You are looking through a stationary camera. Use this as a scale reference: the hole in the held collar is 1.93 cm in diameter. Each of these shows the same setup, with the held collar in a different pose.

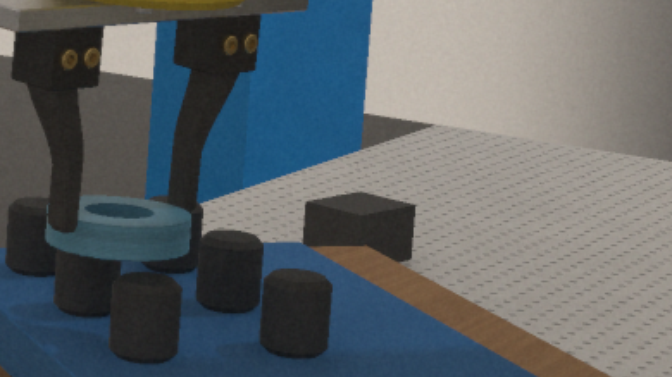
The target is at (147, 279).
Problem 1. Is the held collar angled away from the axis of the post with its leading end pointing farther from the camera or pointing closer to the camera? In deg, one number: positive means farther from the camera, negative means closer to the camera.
-1
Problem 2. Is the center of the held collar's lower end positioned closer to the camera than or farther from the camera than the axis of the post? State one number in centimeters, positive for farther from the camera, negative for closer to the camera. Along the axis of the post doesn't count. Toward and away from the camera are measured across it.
+1.0
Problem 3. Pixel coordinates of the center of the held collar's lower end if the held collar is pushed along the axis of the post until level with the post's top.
(115, 267)
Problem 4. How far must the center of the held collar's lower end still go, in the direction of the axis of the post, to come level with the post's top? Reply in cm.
0.6 cm

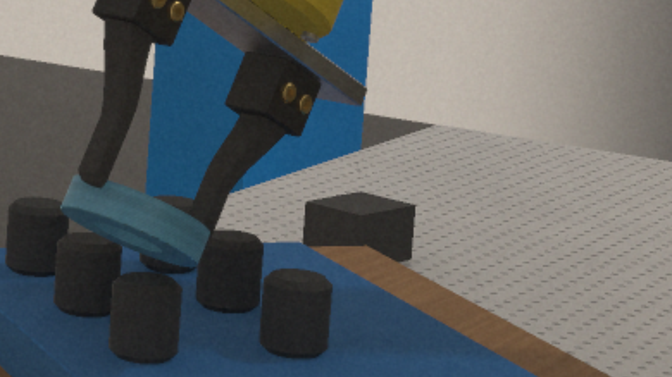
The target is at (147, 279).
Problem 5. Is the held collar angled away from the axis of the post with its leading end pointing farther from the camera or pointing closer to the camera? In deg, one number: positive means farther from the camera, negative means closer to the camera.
-22
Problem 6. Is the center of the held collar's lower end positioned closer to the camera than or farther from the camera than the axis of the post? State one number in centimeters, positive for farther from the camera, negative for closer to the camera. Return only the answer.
-0.6
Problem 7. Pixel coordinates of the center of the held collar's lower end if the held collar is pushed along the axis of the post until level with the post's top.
(125, 282)
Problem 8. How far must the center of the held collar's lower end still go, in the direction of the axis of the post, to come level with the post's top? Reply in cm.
1.3 cm

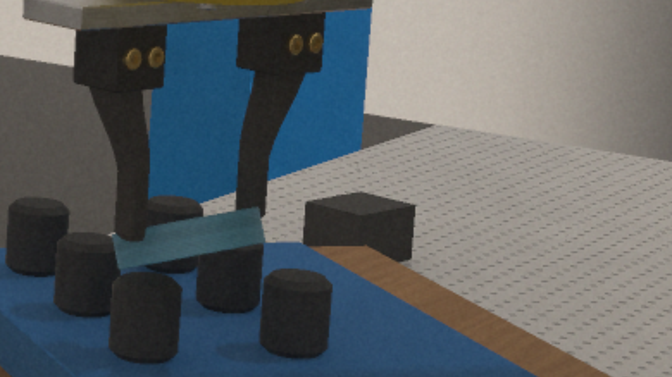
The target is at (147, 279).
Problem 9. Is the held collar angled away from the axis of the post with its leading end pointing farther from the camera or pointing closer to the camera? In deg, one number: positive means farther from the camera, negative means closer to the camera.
-14
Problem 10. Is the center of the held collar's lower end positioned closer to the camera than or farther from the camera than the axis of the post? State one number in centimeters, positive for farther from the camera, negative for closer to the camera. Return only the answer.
-1.0
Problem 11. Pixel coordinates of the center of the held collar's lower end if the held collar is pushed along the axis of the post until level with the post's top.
(189, 292)
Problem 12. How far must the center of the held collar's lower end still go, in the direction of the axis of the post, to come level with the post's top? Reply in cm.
1.0 cm

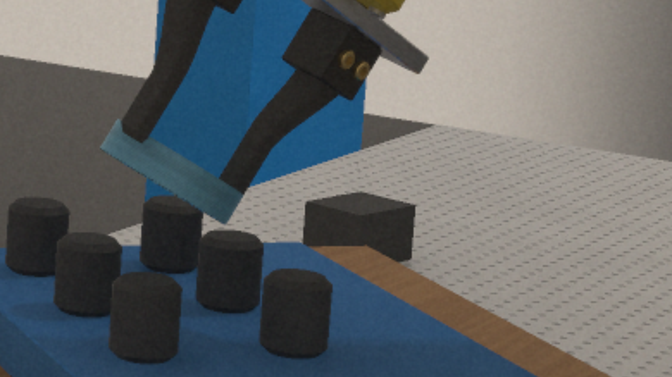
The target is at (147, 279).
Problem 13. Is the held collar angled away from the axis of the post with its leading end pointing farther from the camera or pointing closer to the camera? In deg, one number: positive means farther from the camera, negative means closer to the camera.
-13
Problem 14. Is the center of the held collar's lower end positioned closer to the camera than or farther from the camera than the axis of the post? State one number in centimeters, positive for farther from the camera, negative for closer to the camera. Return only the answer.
+0.1
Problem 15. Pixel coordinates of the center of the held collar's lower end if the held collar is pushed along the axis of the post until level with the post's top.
(155, 278)
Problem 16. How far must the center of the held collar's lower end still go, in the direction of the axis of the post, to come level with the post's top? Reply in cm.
2.5 cm

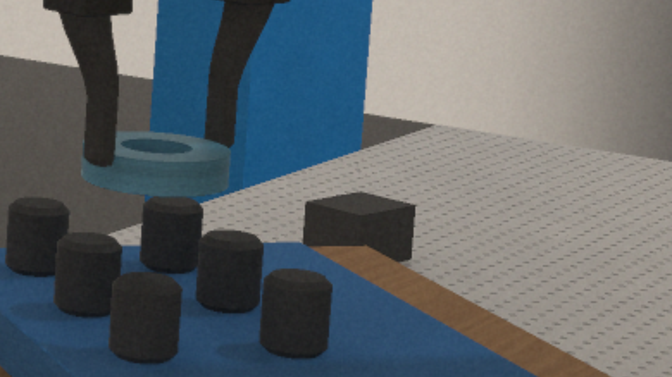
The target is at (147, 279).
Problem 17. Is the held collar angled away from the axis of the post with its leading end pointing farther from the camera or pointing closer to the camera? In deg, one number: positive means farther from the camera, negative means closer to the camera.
0
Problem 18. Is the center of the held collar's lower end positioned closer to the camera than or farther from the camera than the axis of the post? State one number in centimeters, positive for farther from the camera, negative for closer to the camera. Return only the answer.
0.0
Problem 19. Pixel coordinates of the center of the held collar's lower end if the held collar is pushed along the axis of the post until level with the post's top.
(147, 279)
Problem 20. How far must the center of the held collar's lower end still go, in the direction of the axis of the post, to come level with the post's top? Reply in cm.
2.7 cm

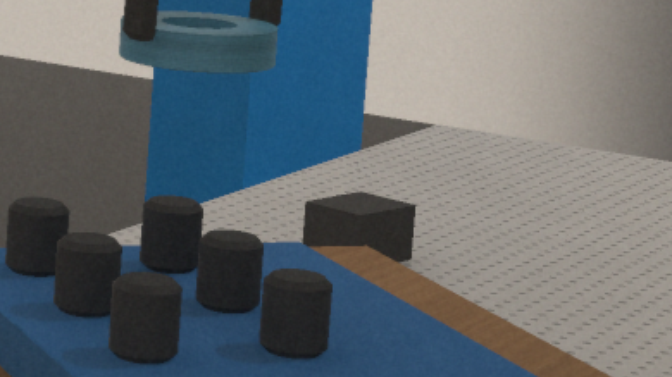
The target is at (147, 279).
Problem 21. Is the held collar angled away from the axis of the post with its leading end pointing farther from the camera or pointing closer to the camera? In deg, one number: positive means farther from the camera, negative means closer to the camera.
0
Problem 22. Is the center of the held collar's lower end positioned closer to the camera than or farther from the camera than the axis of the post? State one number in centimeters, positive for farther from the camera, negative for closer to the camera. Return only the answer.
-2.9
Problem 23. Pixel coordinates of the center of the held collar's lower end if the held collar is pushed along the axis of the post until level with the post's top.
(179, 310)
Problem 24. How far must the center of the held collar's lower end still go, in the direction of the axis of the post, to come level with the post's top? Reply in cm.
6.6 cm

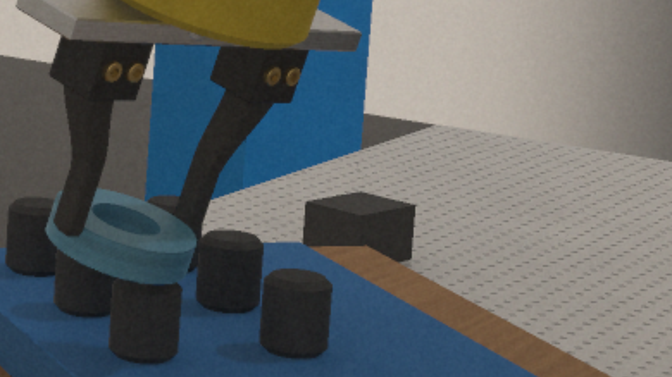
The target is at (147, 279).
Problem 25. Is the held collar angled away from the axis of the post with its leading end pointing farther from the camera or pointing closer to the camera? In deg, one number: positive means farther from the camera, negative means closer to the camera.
+6
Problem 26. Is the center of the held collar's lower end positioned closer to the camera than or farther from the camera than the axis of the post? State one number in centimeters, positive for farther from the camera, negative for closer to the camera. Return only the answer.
-0.4
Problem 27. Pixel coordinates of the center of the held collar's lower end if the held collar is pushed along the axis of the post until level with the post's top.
(113, 279)
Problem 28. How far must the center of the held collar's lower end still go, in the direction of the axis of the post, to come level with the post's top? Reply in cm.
0.8 cm
